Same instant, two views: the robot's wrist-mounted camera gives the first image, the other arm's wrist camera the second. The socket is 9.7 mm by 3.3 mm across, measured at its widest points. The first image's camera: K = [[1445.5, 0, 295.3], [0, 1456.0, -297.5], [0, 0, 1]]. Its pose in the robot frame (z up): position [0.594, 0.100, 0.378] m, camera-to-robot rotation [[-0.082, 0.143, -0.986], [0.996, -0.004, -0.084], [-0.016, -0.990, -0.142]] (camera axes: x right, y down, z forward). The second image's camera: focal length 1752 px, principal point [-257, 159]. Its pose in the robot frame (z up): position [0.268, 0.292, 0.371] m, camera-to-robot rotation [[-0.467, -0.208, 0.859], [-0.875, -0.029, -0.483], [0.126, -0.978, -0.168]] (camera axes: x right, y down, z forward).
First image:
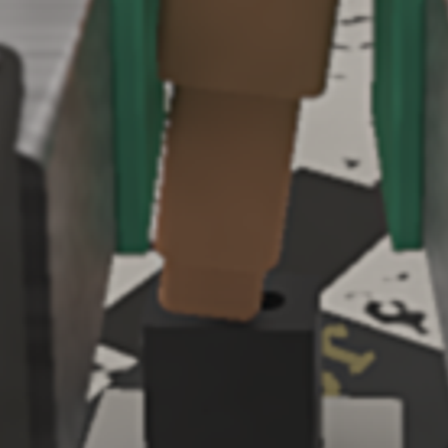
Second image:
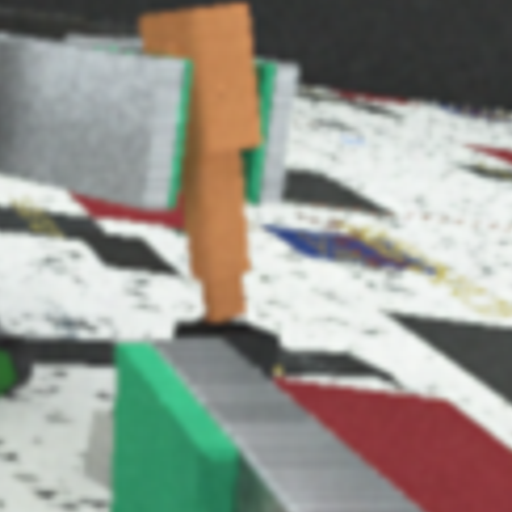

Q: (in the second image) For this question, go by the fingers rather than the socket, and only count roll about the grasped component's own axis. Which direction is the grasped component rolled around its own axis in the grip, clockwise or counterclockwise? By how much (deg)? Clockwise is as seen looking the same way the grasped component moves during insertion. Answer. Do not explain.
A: 3° clockwise
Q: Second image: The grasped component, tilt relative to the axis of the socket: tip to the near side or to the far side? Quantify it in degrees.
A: 2° to the near side
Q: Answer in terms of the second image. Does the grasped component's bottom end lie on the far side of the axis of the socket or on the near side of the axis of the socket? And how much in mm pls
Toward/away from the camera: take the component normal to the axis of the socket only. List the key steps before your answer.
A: The second image: tip at [226, 317], socket at [228, 327]
The first image: tip at [208, 305], socket at [232, 299]
Let g be the gap along the axis, d the offset away from the second image's camera, and s the offset to the right in the second image
s ≈ -0.6 mm
In the second image it looks 1.6 mm out along the axis: 0.98 g + 0.22 d = 1.6
In the first image it looks -2.2 mm across the axis (right is positive): -0.8 d - 0.59 s = -2.2
Solving: g = 0.9 mm, d = 3.2 mm
Answer: 3.2 mm to the far side
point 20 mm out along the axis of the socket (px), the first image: [227, 89]
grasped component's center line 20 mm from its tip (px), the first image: [232, 121]
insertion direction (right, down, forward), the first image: [0.02, 0.99, 0.14]
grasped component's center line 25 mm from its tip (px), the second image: [209, 166]
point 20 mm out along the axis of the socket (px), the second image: [249, 208]
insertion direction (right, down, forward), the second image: [-0.13, 0.98, 0.17]
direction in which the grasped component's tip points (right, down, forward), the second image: [0.12, 0.99, 0.05]
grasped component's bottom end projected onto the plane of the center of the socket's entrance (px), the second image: [225, 323]
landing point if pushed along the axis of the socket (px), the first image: [209, 314]
